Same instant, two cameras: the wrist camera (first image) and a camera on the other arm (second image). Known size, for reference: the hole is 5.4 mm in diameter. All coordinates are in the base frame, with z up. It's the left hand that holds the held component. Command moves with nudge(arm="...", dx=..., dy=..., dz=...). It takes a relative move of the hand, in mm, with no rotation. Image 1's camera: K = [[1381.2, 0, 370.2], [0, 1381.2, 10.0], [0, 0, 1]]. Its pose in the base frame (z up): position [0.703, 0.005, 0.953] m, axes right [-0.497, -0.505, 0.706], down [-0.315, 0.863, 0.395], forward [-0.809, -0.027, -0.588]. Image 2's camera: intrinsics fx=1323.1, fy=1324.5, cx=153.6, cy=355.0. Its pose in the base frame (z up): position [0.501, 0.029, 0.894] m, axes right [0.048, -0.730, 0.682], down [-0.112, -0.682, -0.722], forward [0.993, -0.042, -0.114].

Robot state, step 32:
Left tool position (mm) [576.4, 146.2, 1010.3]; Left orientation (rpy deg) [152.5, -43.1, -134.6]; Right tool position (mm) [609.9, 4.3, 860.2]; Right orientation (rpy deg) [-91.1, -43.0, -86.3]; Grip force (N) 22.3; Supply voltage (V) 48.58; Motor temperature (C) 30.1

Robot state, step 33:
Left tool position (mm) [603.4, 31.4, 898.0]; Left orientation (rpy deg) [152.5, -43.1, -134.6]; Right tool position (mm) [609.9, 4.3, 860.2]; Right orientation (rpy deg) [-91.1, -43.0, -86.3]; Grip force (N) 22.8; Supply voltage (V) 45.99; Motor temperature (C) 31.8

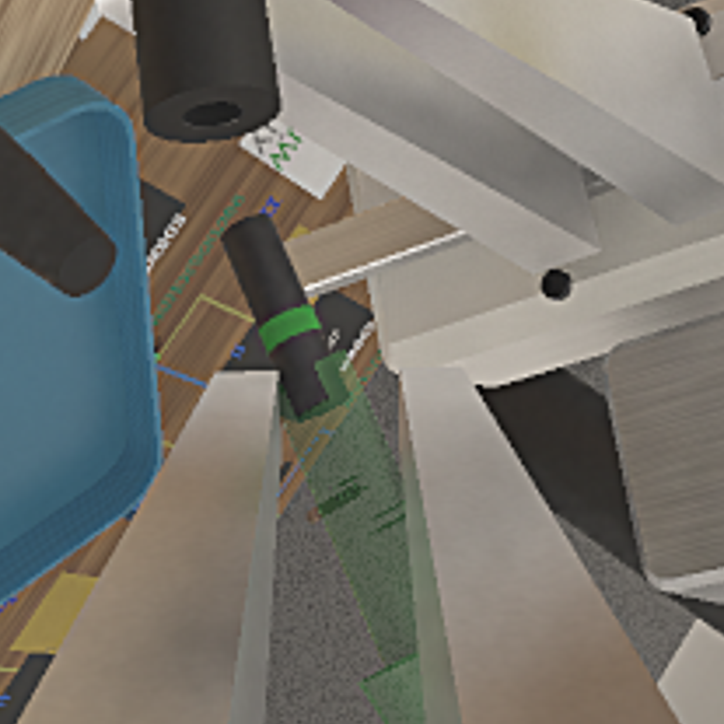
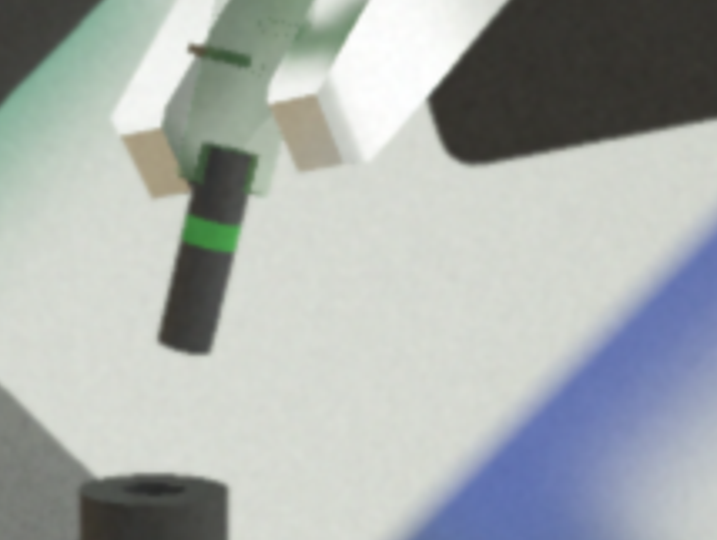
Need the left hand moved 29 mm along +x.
nudge(arm="left", dx=29.0, dy=0.0, dz=0.0)
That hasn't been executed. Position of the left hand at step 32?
[576.4, 146.2, 1010.3]
